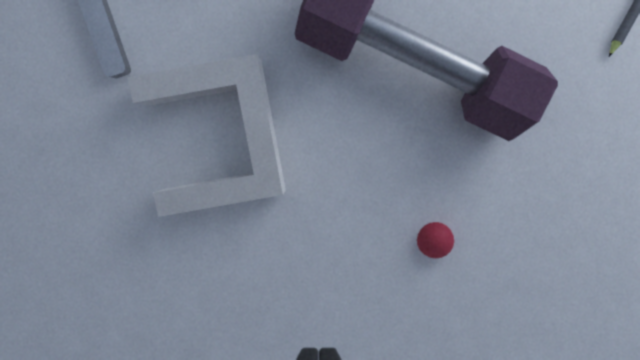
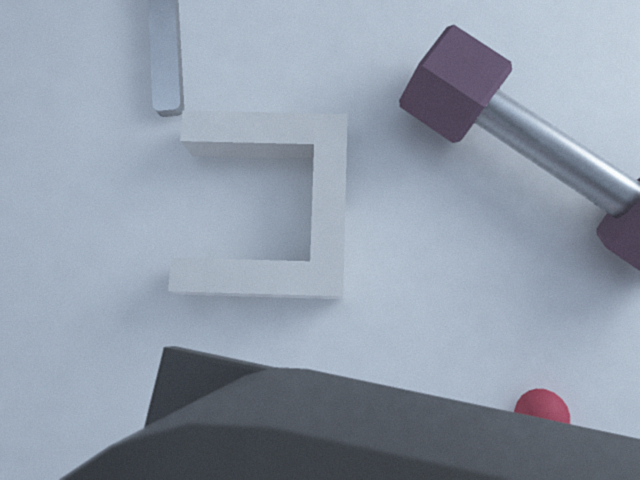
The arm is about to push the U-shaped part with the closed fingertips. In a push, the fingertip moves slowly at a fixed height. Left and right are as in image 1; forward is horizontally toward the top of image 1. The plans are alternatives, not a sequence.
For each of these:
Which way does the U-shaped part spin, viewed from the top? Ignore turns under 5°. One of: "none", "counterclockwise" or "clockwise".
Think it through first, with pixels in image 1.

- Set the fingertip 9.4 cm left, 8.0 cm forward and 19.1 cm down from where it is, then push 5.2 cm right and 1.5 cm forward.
Center of mass: (223, 134)
Path: (203, 140) to (266, 122)
The line of the push goes through the center of mass.
That leaves almost no lever to turn it.
Answer: none

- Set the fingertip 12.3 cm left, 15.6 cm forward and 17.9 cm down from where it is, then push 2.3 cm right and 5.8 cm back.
Center of mass: (223, 134)
Path: (159, 43) to (192, 118)
Looking along the push, its line passes 1.7 cm right of the center of mass.
Pushing on the right turns it counterclockwise.
Answer: counterclockwise

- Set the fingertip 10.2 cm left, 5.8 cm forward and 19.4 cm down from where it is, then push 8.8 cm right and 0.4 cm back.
Center of mass: (223, 134)
Path: (196, 166) to (301, 172)
Looking along the push, its line passes 2.8 cm right of the center of mass.
Pushing on the right turns it counterclockwise.
Answer: counterclockwise

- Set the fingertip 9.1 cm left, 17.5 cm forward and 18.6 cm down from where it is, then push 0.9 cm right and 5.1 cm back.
Center of mass: (223, 134)
Path: (203, 21) to (216, 87)
Looking along the push, its line passes 0.1 cm left of the center of mass.
That leaves almost no lever to turn it.
Answer: none

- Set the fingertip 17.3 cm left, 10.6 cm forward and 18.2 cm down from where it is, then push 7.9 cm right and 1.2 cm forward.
Center of mass: (223, 134)
Path: (101, 108) to (200, 93)
Looking along the push, its line passes 3.5 cm left of the center of mass.
Pushing on the left turns it clockwise.
Answer: clockwise
